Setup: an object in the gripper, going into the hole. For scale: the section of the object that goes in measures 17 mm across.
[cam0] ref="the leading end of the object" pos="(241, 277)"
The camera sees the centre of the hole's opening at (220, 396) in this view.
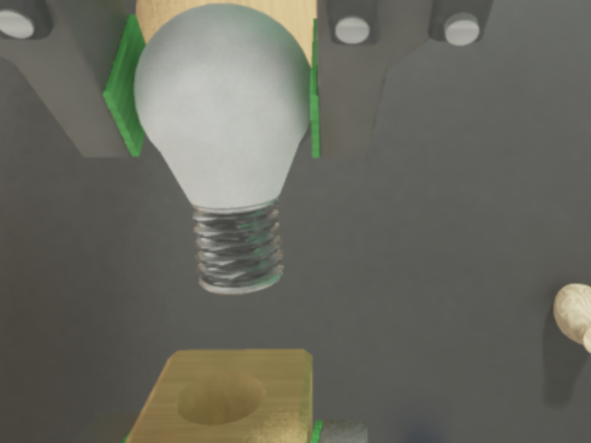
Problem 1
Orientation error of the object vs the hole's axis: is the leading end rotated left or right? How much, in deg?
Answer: Right, 2.5°
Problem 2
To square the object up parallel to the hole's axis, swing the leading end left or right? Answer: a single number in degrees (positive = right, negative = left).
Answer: -2.5
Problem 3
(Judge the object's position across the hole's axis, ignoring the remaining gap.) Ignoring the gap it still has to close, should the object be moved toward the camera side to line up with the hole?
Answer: Yes
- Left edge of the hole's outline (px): (175, 402)
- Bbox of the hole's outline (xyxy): [175, 371, 265, 425]
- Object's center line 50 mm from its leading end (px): (222, 19)
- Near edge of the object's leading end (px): (243, 293)
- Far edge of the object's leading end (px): (240, 263)
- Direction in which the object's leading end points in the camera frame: [0.03, 0.98, 0.21]
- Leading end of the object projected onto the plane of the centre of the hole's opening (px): (244, 388)
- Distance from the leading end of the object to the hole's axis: 5.1 mm
